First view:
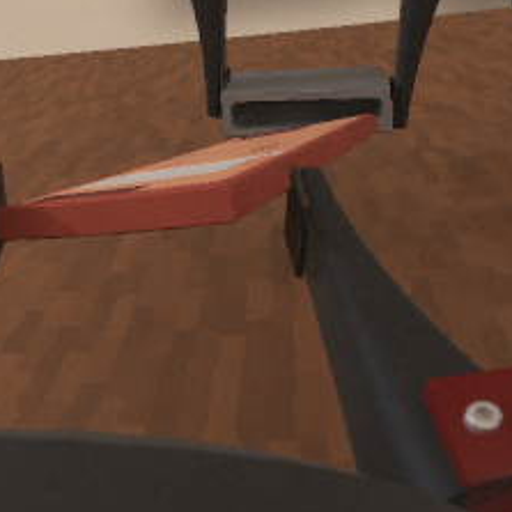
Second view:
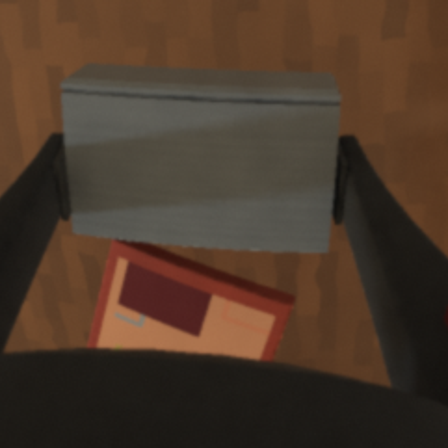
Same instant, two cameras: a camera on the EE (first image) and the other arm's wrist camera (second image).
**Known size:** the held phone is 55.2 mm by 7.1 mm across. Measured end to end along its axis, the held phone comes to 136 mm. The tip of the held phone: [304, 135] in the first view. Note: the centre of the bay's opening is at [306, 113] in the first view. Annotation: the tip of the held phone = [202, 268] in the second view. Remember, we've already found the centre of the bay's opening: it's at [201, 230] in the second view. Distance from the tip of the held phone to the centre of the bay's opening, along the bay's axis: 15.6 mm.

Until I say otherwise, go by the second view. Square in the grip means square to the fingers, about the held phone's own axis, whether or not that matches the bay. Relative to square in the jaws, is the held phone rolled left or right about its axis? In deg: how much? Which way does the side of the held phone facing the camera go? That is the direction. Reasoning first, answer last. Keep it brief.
Across its tip, its midline runs from [118, 235] to [293, 299]
Square in the fingers, that would run from [111, 241] to [294, 291]
So it's rolled about 12° left
=> Left, 12°
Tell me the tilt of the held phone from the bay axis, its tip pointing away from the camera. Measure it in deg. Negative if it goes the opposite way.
9
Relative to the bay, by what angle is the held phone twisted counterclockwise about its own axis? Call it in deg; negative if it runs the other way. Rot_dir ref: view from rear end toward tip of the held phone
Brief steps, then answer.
Across its tip, its midline runs from [118, 235] to [293, 299]
Matched to the bay, that would run from [112, 240] to [294, 291]
So it's rolled about 11° counterclockwise
=> 11
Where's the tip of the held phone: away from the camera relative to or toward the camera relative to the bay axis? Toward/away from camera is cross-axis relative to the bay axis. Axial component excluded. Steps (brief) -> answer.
The second view: tip at [202, 268], bay at [201, 230]
The first view: tip at [304, 135], bay at [306, 113]
Let g be the gap along the axis, d the offset away from the second view's camera, and s the offset to the right in the second view
s ≈ 0.3 mm
In the second view it looks 11.2 mm out along the axis: 0.86 g - 0.51 d = 11.2
In the first view it looks 8.2 mm out along the axis: 0.27 g + 0.96 d - 0.03 s = 8.2
Solving: g = 15.5 mm, d = 4.2 mm
=> Away
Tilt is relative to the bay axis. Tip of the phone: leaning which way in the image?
Right
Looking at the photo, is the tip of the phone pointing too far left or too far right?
It's pointing too far right.
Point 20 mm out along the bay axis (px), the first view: [304, 127]
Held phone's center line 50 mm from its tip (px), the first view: [257, 155]
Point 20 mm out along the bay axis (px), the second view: [201, 289]
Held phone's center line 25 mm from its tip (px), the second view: [181, 337]
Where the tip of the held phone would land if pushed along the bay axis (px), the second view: [202, 222]
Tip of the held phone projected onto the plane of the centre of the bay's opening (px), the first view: [306, 123]
